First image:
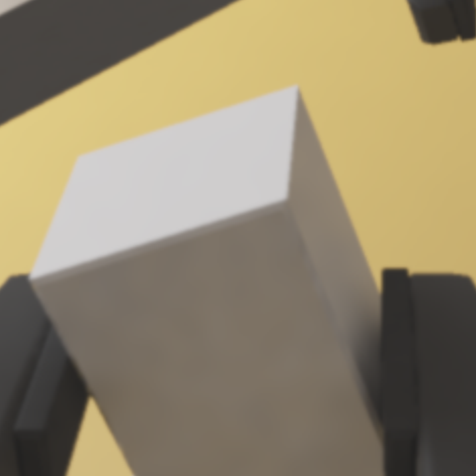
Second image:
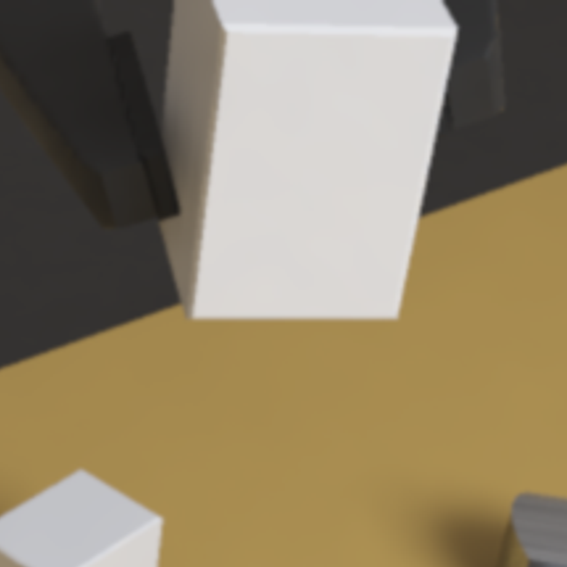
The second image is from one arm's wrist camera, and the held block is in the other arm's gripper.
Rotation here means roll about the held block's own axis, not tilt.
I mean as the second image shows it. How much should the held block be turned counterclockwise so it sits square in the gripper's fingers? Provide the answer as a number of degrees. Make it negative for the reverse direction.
19

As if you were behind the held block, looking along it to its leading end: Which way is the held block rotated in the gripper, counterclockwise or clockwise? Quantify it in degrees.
Counterclockwise, 19°

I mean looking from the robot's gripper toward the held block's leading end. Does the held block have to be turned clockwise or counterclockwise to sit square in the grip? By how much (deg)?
Clockwise, 19°

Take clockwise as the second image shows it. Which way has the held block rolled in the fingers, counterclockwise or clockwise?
Clockwise
